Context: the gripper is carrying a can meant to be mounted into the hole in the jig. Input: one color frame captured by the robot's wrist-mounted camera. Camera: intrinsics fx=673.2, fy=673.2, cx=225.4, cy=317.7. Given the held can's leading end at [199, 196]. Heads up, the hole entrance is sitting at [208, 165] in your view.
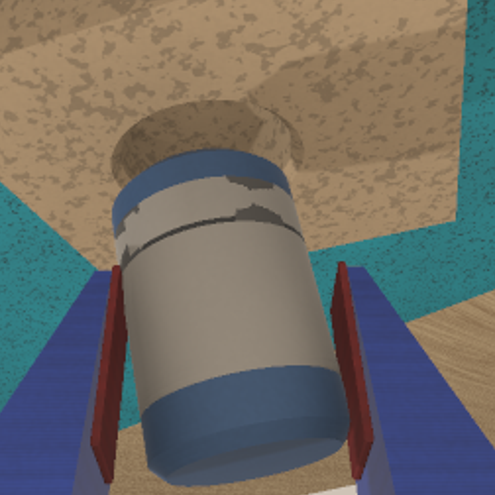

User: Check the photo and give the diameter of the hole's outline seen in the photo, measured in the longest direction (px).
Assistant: 173 px
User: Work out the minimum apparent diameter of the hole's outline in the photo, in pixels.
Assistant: 102 px
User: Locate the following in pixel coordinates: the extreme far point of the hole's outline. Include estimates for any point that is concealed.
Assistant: [211, 210]
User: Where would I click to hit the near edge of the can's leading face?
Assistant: [194, 150]
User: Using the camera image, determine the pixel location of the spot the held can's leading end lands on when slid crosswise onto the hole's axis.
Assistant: [213, 217]
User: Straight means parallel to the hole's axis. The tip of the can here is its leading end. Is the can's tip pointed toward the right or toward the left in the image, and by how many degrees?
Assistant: Toward the left, 6°
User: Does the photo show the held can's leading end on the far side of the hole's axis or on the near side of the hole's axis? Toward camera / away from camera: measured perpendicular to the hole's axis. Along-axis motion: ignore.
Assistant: near side
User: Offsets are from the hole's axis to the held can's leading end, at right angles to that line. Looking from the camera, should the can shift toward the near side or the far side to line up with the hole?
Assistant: Far side
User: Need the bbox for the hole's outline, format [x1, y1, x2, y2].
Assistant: [121, 107, 293, 211]
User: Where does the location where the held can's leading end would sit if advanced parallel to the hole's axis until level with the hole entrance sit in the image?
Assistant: [194, 141]
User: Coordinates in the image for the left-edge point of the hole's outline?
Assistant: [122, 173]
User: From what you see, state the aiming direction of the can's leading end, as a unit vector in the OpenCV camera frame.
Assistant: [-0.19, -0.90, 0.38]
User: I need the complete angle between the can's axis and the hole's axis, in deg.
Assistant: 6°
